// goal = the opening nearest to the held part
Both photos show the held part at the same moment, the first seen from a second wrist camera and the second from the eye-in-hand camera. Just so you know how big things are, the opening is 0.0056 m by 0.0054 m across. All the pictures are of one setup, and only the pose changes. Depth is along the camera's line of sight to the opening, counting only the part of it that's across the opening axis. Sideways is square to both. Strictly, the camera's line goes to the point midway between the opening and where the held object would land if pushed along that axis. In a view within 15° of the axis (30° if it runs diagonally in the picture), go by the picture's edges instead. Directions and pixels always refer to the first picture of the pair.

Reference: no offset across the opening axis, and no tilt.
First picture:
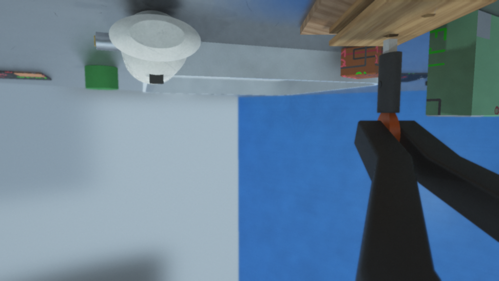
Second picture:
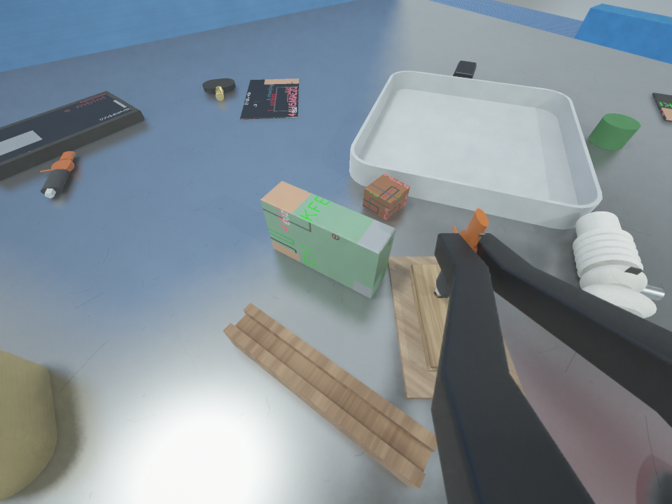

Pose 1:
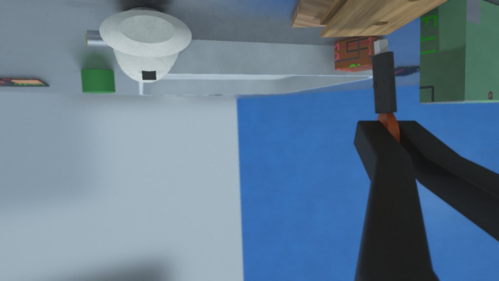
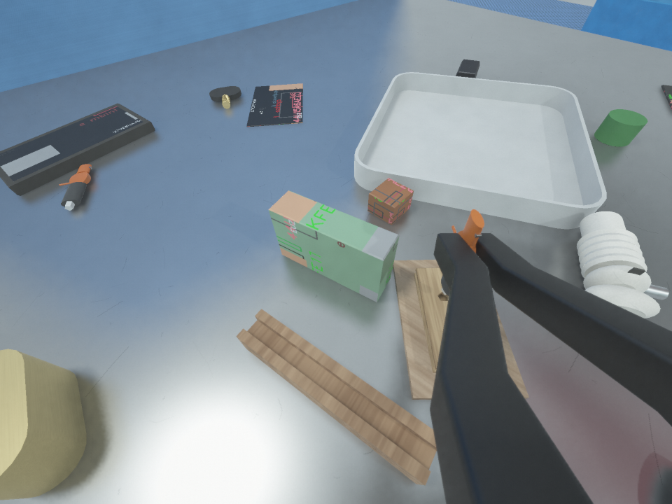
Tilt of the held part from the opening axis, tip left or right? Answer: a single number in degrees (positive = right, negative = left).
-3
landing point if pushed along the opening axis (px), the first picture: (381, 23)
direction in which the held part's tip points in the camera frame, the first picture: [-0.09, -0.99, -0.07]
